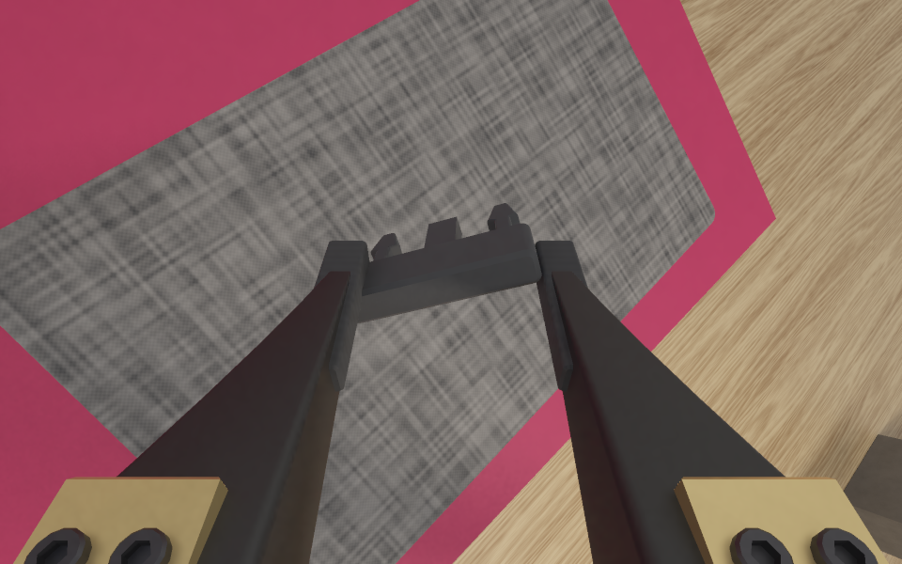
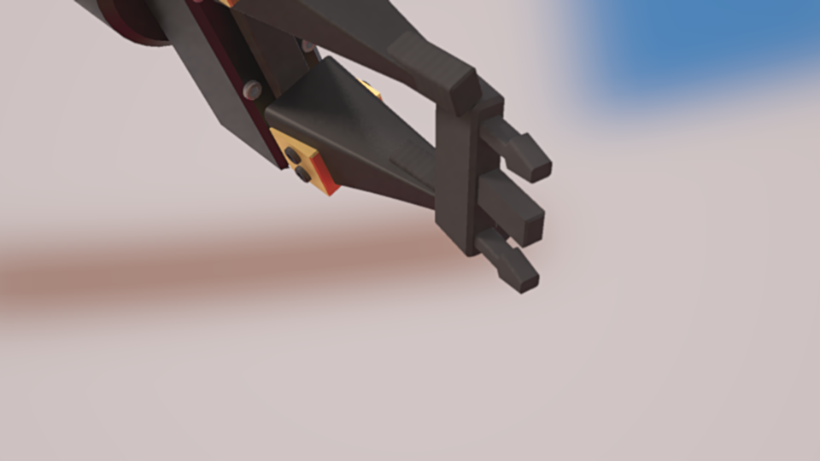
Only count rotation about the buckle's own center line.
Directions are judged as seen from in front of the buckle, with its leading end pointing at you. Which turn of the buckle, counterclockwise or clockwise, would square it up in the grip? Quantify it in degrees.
counterclockwise, 16.9 degrees
